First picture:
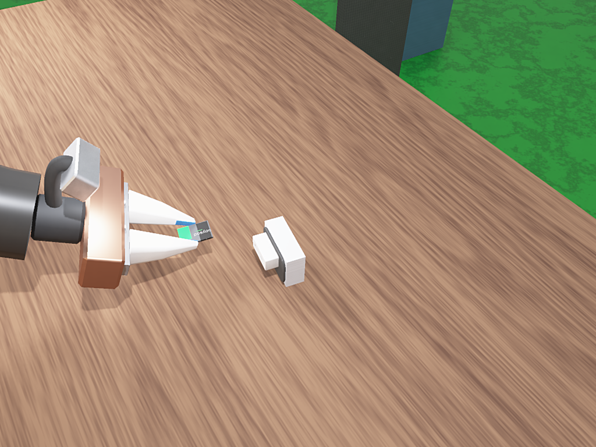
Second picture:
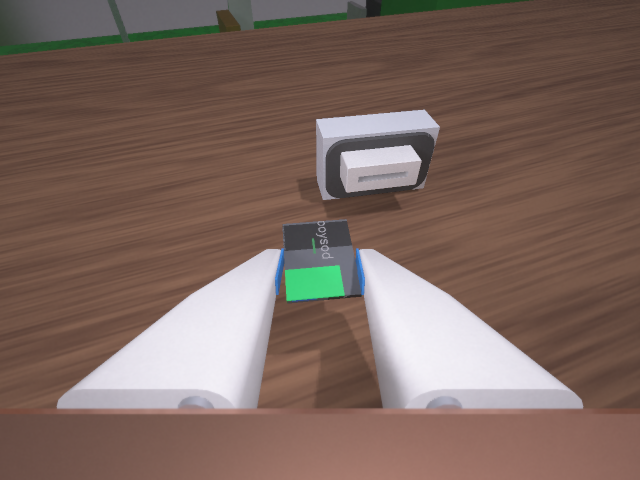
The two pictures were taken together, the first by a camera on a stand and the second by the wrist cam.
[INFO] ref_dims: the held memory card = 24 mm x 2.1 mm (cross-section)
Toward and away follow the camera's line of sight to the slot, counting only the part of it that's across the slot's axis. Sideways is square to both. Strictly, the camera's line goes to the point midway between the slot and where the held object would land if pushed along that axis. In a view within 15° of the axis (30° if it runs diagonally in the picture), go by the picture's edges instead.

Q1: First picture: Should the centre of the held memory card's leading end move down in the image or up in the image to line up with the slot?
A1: Down

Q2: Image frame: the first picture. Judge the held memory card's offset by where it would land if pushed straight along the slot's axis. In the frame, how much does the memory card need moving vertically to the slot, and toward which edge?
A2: 36.9 mm, toward the bottom edge

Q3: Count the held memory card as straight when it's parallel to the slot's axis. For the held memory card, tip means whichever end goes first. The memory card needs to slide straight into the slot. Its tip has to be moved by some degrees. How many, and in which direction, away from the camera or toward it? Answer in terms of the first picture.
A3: 7 degrees, away from the camera.

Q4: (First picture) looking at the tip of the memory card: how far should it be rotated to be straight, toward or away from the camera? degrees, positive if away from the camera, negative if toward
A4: +7°

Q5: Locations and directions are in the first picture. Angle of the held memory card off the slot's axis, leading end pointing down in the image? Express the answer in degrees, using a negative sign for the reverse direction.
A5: -1

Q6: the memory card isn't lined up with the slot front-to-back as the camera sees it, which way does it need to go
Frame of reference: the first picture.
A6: forward, toward the camera

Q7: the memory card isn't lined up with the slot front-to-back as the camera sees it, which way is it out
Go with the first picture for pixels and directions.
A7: back, away from the camera
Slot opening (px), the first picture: (259, 253)
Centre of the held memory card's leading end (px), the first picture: (210, 228)
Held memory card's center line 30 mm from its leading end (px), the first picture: (181, 237)
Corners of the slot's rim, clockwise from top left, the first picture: (254, 243), (263, 261), (263, 263), (254, 245)
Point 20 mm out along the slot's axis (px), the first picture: (240, 258)
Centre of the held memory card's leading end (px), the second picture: (314, 223)
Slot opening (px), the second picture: (383, 176)
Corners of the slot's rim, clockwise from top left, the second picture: (358, 176), (408, 171), (407, 176), (358, 182)
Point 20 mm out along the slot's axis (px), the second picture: (397, 202)
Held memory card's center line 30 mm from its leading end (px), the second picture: (324, 293)
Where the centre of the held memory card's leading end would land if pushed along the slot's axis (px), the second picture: (300, 167)
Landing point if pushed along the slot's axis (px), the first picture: (245, 219)
